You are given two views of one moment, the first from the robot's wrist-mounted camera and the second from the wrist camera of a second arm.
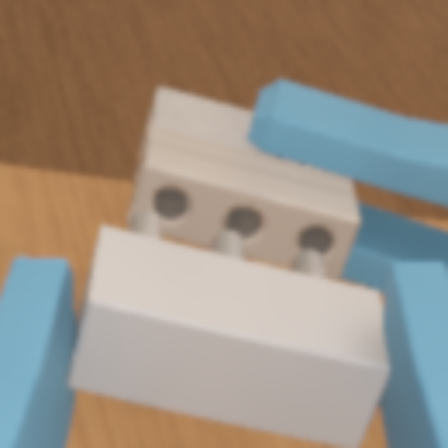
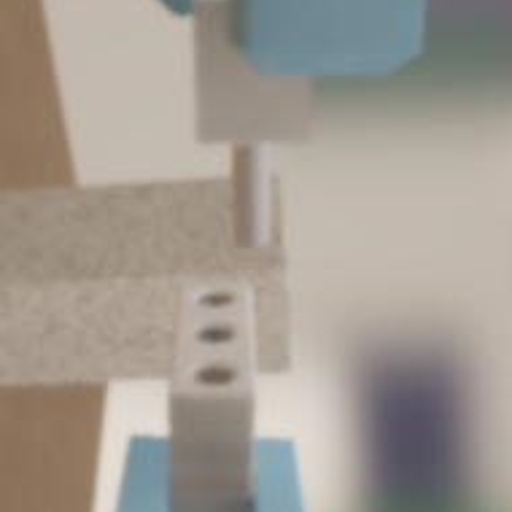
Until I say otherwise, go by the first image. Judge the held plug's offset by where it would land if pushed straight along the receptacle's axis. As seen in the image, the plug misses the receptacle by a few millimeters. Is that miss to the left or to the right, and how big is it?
To the left, 1.6 mm
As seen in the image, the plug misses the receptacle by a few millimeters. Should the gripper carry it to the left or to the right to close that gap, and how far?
To the right, 1.6 mm
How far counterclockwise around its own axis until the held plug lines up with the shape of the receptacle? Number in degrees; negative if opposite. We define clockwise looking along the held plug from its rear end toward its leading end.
0
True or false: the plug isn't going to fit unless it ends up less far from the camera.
False
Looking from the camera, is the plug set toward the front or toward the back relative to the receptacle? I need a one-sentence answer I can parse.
It is set toward the front.
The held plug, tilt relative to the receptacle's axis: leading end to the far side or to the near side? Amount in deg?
Near side, 3°
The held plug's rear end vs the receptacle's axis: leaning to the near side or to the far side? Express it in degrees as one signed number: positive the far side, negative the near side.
3
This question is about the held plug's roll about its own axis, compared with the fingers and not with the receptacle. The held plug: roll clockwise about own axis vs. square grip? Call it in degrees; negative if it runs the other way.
15
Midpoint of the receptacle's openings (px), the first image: (243, 224)
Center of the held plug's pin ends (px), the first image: (227, 244)
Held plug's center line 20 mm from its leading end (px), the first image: (228, 364)
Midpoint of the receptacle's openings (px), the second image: (213, 331)
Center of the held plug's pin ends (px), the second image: (249, 205)
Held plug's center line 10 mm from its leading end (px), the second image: (248, 103)
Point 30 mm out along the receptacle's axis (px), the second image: (220, 21)
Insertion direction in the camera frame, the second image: [-0.02, 0.92, 0.40]
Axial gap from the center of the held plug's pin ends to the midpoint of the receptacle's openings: 12.1 mm
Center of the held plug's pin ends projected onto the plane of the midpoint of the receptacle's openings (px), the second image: (245, 320)
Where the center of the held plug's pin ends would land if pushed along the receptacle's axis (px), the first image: (228, 192)
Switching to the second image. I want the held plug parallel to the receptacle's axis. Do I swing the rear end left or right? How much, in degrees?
Right, 2°
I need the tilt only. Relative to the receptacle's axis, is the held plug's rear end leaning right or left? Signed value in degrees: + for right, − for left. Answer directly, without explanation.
-2
